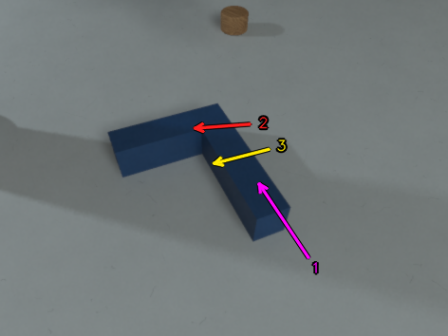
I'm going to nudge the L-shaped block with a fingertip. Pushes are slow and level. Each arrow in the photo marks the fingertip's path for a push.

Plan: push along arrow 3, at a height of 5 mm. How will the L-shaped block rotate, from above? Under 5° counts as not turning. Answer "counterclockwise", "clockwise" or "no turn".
no turn
